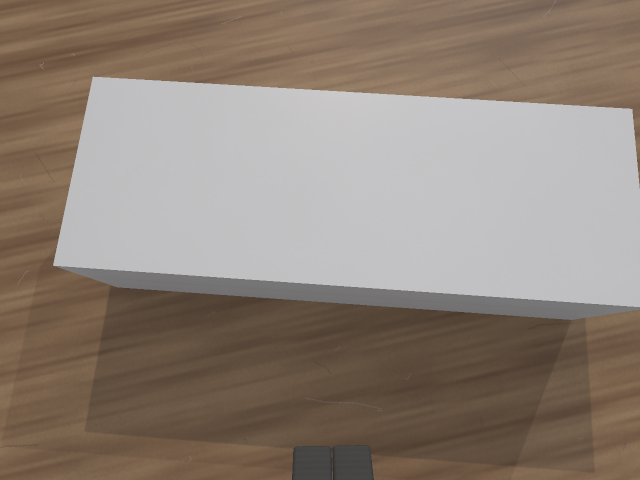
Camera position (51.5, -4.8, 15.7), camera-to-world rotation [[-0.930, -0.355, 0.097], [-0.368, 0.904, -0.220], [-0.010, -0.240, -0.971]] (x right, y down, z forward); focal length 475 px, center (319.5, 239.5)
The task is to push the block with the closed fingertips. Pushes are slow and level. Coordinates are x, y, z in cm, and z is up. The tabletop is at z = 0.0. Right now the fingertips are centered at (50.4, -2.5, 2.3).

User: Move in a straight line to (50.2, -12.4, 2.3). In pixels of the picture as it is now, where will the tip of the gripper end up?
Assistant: (455, 136)

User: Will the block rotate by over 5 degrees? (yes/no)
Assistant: yes

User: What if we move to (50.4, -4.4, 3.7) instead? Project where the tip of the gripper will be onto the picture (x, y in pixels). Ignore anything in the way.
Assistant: (360, 386)

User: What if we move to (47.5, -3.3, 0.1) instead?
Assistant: (429, 451)
